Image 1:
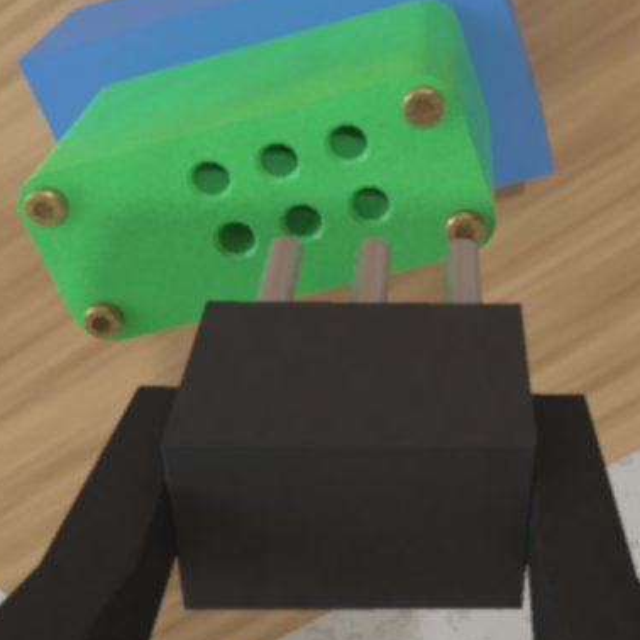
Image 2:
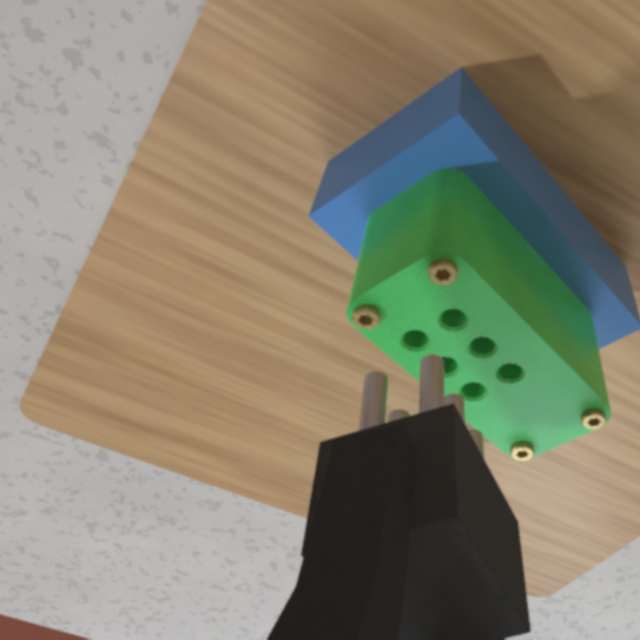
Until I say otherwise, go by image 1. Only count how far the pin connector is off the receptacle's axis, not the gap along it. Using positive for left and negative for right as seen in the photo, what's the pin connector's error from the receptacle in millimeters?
-15.4 mm
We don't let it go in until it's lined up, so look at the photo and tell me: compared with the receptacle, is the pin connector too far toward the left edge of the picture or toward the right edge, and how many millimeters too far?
Toward the right edge, 15.4 mm
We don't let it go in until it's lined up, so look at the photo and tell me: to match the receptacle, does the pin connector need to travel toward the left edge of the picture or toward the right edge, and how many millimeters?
Toward the left edge, 15.4 mm
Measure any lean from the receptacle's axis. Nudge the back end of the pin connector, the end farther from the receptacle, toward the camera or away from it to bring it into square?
Toward the camera
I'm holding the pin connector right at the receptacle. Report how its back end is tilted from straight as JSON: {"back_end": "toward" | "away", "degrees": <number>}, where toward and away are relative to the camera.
{"back_end": "away", "degrees": 4}
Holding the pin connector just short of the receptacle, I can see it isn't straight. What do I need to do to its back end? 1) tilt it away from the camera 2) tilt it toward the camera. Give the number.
2
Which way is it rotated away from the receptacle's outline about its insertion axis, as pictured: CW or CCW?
CW
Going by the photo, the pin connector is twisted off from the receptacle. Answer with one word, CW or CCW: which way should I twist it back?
CCW
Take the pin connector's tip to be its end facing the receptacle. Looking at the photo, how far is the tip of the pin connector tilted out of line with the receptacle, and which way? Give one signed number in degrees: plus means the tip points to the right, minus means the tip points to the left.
-2°
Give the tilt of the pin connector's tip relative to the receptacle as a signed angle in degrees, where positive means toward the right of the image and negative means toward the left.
-2°
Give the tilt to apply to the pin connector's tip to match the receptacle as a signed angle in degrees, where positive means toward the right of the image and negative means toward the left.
+2°
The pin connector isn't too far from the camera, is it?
No, it isn't.
